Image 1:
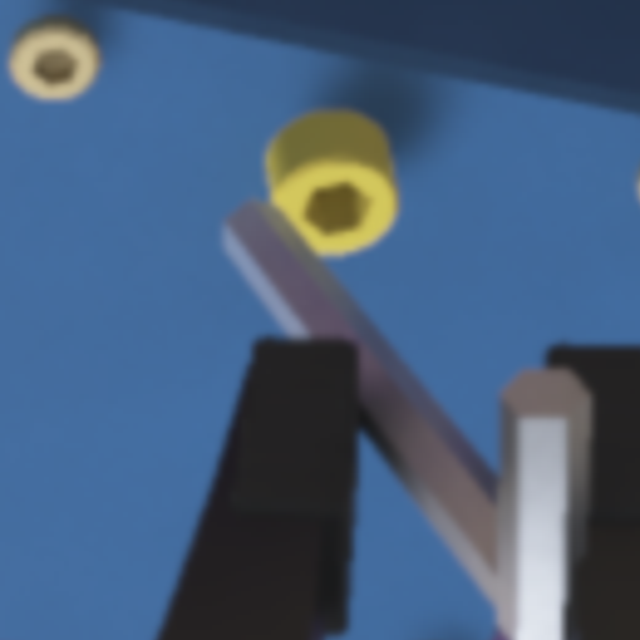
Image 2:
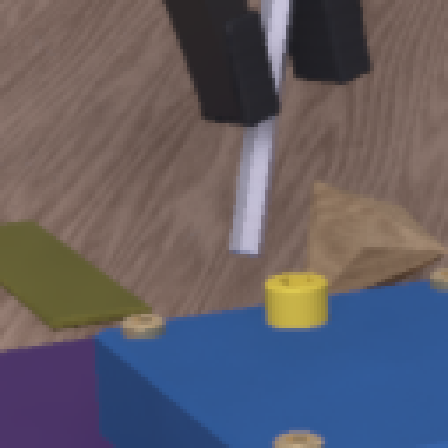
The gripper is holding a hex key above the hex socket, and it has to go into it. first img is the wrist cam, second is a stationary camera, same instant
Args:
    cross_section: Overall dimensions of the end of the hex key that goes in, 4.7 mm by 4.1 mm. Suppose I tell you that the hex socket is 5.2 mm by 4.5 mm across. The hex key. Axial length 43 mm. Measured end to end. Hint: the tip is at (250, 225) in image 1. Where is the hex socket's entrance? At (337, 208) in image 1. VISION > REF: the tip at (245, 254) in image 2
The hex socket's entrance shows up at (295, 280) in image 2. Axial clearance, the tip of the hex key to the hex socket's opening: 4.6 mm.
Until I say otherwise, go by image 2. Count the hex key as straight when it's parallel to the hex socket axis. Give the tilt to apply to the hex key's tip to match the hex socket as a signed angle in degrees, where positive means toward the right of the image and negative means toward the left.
+10°
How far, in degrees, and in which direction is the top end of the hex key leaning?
10° to the right
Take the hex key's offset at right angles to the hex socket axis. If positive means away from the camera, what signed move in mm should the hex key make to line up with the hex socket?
+2 mm
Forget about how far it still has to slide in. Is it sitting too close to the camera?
Yes
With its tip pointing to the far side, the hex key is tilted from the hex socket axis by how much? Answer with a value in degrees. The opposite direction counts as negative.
-16
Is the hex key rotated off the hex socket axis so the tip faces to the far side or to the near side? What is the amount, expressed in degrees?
near side, 16 degrees
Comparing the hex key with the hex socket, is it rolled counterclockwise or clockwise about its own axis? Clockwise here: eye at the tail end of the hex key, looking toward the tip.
counterclockwise
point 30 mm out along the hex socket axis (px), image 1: (397, 521)
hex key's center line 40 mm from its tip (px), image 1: (536, 589)
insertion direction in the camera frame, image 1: [-0.15, -0.49, 0.86]
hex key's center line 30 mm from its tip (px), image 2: (273, 39)
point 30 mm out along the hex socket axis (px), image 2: (286, 69)
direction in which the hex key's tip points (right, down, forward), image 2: [-0.13, 0.99, -0.04]
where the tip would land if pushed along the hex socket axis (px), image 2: (247, 286)
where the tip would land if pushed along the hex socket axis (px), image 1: (244, 182)
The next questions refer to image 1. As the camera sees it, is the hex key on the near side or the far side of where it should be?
the near side
